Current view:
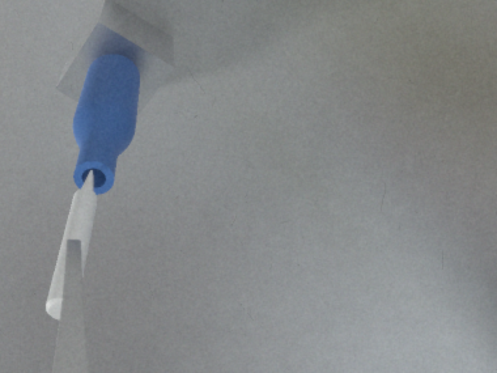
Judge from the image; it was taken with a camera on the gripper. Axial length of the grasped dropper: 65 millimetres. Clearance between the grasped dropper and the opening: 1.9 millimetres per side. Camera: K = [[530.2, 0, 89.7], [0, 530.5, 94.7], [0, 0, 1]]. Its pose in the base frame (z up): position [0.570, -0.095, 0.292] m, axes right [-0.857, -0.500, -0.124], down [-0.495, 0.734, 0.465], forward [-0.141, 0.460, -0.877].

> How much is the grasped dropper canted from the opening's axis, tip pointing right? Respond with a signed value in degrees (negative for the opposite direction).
1
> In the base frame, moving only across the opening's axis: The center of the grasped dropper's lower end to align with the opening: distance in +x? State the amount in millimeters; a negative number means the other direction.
-2.4
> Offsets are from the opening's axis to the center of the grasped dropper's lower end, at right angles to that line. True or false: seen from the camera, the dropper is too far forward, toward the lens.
True
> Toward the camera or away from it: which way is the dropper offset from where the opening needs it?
Toward
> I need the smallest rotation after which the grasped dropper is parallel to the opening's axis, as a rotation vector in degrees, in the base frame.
[0, 0, 0]
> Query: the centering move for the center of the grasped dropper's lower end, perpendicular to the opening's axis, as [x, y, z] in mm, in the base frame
[-2.4, 2.5, 0.0]
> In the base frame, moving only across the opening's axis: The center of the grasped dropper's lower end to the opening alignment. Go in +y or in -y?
+y
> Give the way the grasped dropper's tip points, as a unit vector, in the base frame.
[-0.01, -0.01, -1.00]
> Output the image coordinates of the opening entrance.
(93, 178)
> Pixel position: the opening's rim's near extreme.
(95, 168)
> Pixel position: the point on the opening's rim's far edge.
(91, 187)
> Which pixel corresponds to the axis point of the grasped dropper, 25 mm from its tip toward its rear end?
(81, 214)
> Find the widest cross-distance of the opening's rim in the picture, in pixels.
24
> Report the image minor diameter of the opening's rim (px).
19
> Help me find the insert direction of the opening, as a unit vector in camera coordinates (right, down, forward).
[0.12, -0.46, 0.88]
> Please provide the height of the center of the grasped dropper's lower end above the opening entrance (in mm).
0.2
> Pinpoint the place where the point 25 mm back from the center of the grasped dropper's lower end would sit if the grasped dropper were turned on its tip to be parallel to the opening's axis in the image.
(82, 214)
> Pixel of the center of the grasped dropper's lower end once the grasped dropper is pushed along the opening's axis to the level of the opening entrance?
(91, 170)
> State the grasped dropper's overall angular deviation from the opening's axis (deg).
1
